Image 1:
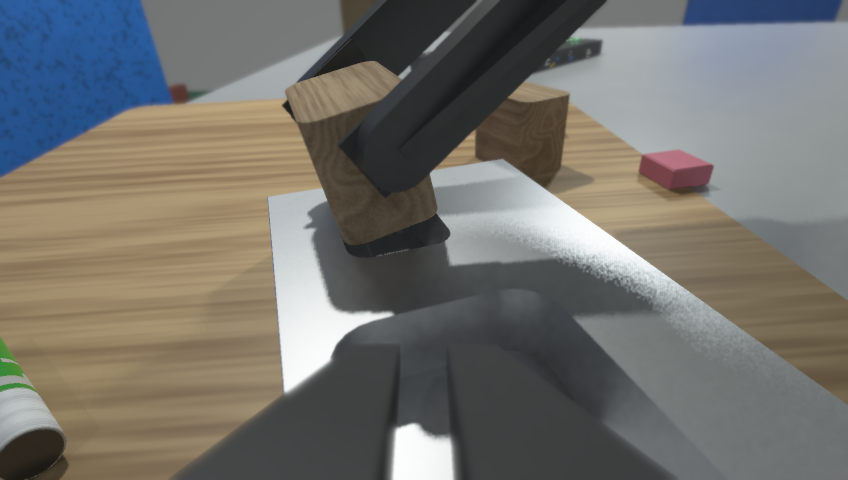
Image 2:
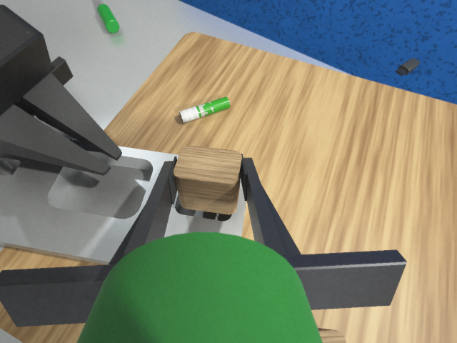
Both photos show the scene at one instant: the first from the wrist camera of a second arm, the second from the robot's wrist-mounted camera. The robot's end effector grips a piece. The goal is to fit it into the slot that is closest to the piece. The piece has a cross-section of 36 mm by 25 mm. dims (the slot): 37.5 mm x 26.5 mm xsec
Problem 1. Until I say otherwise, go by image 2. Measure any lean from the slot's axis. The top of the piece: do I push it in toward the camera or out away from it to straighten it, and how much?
In toward the camera, 11.0 degrees
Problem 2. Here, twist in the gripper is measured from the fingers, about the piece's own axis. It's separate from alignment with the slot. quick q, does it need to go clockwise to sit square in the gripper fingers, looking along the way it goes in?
no
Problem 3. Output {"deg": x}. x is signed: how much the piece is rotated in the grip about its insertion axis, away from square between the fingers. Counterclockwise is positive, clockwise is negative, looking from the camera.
{"deg": -11.5}
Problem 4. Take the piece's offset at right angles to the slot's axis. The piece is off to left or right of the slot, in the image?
Right
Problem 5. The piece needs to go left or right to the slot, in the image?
Left
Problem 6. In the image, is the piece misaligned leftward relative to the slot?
No
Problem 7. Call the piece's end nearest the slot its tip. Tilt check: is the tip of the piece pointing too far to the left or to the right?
left
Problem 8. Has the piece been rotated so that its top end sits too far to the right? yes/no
yes
